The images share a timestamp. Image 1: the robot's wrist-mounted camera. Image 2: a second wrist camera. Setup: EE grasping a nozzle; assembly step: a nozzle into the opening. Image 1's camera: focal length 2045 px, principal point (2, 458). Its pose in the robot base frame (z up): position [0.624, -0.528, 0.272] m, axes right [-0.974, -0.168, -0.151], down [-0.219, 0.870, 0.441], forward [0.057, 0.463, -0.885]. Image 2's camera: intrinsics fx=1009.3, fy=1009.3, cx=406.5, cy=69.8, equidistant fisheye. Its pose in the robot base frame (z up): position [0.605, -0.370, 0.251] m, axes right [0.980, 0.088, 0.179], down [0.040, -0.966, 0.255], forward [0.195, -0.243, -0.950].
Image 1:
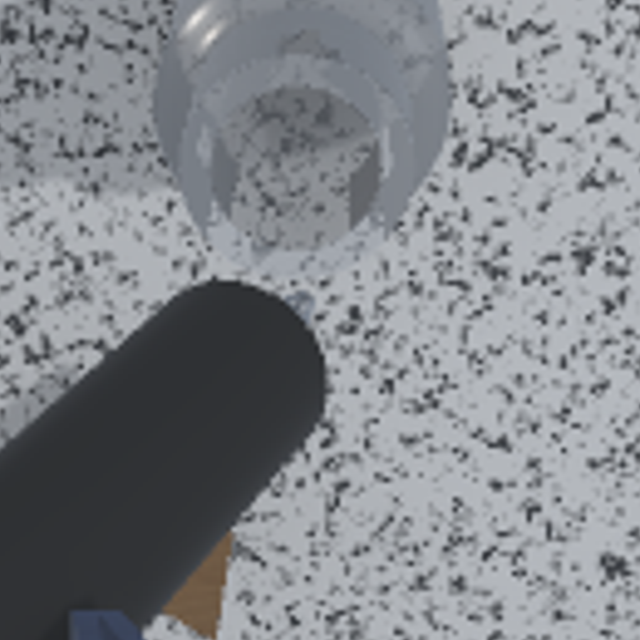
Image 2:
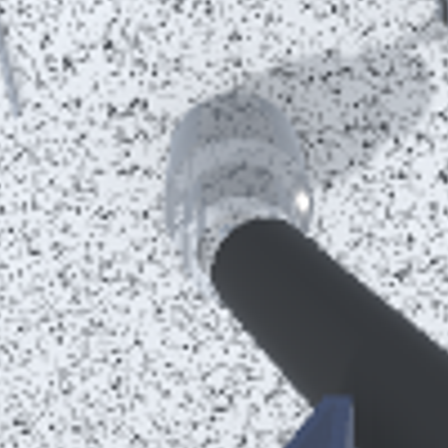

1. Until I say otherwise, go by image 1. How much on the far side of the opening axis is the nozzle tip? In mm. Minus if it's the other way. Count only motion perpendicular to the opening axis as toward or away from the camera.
10.5

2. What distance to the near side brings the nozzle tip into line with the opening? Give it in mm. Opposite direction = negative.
10.5

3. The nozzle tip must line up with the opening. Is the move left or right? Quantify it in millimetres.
1.8 mm left

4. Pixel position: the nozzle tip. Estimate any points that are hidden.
(305, 300)

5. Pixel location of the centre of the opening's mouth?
(295, 169)

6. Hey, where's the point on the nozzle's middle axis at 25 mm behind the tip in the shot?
(215, 392)

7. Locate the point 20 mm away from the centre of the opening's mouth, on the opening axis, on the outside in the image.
(290, 234)

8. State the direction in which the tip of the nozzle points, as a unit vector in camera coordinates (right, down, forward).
[0.46, -0.41, 0.79]

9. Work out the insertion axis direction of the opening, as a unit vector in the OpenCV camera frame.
[0.15, -0.44, 0.88]

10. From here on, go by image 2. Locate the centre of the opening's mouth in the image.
(240, 253)

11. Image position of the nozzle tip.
(225, 229)

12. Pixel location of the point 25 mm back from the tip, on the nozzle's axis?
(272, 277)

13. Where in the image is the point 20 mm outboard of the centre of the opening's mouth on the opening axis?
(243, 297)

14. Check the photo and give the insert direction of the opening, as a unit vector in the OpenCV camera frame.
[-0.18, -0.25, 0.95]

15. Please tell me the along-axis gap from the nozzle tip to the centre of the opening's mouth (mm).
11.0

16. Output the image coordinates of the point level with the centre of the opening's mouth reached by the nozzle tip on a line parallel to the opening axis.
(224, 207)

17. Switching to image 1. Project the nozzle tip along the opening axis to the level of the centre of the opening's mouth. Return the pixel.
(307, 263)
